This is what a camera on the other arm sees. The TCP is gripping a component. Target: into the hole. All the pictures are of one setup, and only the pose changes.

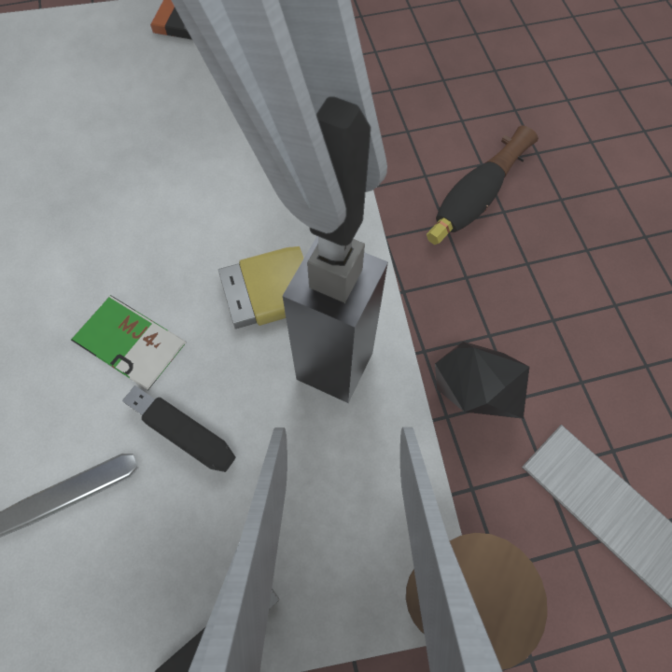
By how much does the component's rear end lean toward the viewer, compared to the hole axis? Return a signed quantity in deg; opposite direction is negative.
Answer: 0

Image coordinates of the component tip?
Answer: (336, 249)

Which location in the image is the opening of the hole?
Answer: (336, 252)

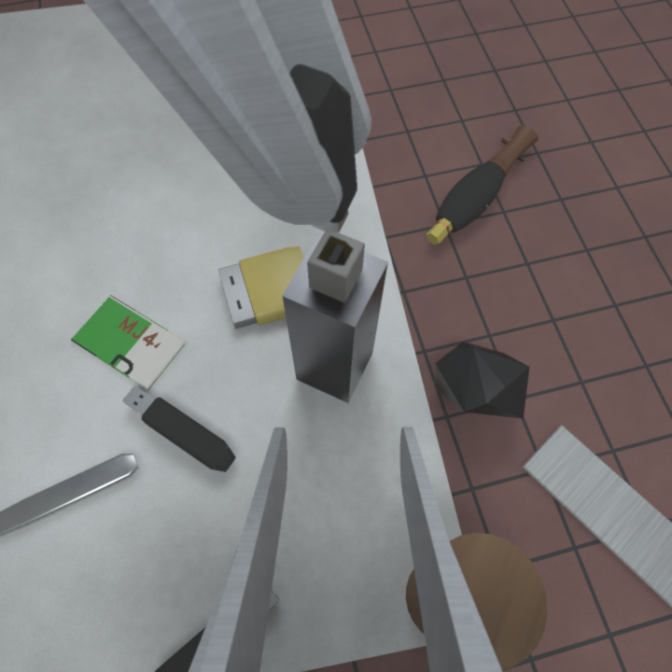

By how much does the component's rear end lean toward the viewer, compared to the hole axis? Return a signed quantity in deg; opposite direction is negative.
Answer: 11

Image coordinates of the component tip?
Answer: (331, 218)

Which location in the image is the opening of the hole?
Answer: (336, 252)

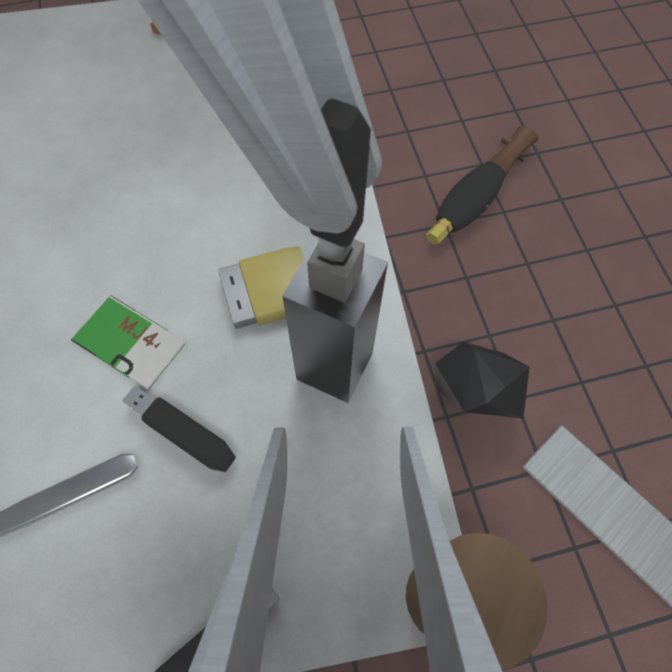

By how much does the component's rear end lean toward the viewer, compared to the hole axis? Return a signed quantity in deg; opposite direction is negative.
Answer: 0

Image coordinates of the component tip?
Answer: (336, 250)

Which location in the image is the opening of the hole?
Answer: (336, 252)

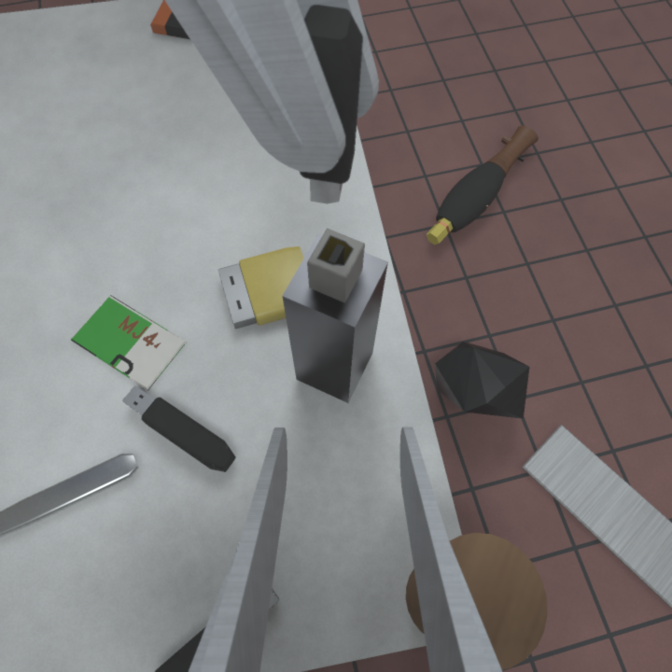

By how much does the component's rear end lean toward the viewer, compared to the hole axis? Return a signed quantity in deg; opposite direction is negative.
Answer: 4

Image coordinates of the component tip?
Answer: (327, 190)

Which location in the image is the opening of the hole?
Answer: (336, 252)
